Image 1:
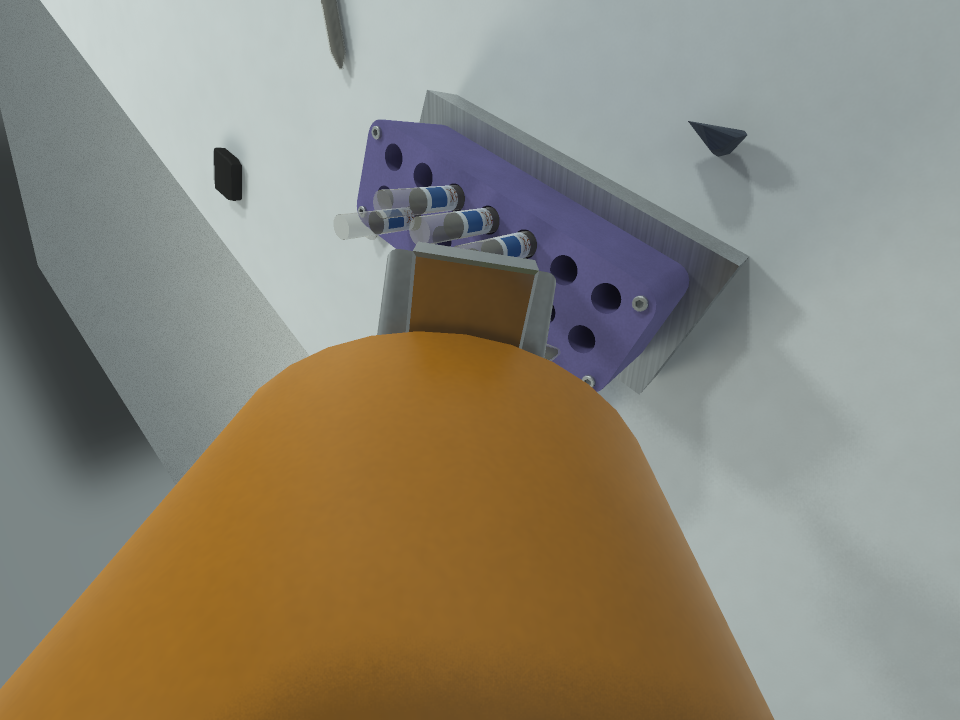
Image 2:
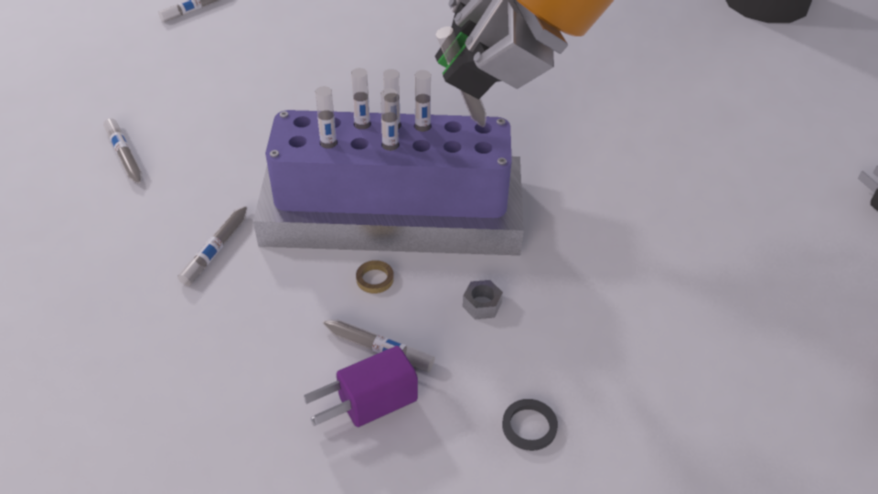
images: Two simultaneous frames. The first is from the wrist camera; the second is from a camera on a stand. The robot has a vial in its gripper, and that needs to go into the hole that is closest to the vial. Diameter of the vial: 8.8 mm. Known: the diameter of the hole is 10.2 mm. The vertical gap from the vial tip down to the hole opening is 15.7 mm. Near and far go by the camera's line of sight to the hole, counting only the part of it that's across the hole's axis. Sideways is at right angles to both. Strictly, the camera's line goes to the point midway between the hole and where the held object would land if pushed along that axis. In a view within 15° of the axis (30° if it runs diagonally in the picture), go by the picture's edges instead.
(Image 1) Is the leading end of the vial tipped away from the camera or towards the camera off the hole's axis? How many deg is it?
Towards, 11°
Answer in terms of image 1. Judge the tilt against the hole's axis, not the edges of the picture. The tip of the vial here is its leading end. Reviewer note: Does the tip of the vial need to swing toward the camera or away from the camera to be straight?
The tip needs to swing 11° away from the camera.
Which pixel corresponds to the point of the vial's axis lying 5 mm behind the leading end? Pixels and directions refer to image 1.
(546,353)
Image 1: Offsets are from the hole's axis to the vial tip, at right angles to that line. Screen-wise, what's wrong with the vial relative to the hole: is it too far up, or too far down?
It's too far up on the screen.
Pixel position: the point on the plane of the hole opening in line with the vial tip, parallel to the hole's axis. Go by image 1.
(579,337)
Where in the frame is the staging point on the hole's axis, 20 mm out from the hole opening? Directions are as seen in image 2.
(485,119)
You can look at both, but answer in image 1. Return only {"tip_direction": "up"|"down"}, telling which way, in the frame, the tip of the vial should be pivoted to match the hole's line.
{"tip_direction": "up"}
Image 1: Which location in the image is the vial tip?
(558,351)
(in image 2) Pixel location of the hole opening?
(483,147)
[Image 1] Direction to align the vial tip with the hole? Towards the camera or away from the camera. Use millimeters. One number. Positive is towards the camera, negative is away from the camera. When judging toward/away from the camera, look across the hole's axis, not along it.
0
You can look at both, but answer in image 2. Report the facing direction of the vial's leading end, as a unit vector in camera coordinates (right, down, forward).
[0.33, 0.61, 0.72]
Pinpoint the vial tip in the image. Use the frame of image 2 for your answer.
(483,125)
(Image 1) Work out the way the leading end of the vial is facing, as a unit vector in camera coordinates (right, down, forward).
[0.84, -0.13, 0.53]
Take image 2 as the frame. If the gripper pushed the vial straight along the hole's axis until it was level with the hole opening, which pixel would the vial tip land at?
(481,147)
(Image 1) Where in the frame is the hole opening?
(581,339)
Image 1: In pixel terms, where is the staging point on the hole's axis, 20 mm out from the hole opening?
(553,357)
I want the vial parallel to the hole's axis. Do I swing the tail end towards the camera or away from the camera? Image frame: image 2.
Away
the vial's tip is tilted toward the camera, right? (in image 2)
no
